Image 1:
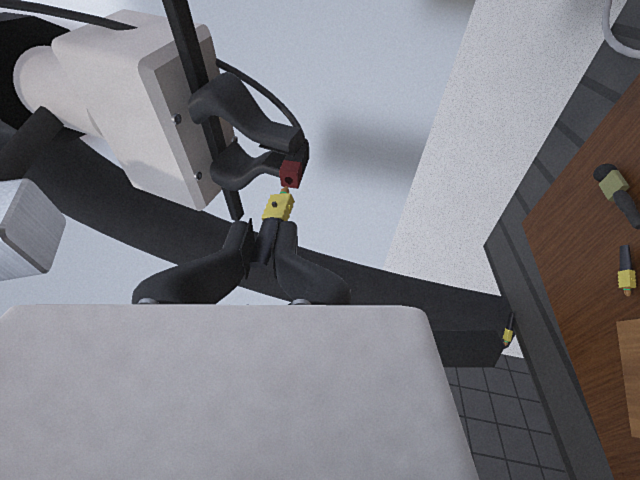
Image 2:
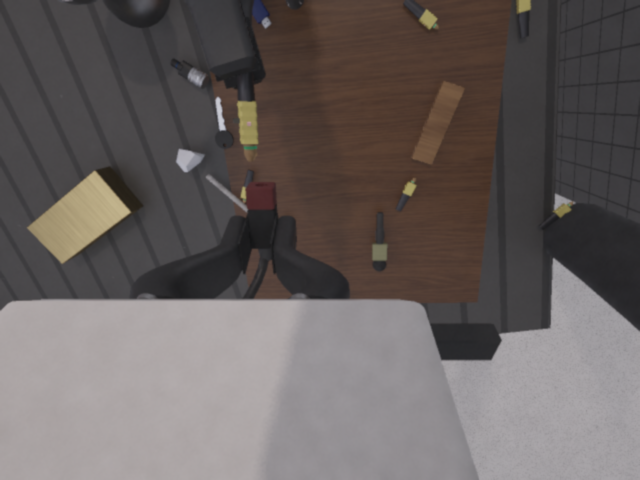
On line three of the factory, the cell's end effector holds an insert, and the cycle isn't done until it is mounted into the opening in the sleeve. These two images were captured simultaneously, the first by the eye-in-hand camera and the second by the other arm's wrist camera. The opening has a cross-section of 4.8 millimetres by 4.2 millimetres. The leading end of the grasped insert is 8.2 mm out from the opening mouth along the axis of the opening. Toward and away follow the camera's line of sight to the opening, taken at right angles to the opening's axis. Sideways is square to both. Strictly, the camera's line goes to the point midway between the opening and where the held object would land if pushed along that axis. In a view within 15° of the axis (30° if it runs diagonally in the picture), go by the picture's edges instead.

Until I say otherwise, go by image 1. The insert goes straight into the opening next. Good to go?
Not yet. Twist the insert 16 degrees clockwise, as seen from its tail end. Move the insert 3.6 mm further from the camera. Then slide it straight in.
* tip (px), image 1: (286, 187)
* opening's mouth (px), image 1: (288, 180)
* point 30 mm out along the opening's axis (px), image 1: (269, 229)
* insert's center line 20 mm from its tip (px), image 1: (273, 222)
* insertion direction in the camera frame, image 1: [0.20, -0.77, 0.61]
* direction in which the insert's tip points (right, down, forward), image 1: [0.20, -0.78, 0.59]
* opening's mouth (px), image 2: (260, 184)
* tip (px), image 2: (250, 161)
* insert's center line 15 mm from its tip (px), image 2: (247, 116)
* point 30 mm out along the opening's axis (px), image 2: (253, 94)
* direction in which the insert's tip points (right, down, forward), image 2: [-0.03, 0.91, 0.41]
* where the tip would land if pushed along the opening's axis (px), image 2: (252, 183)
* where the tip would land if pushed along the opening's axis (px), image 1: (291, 175)
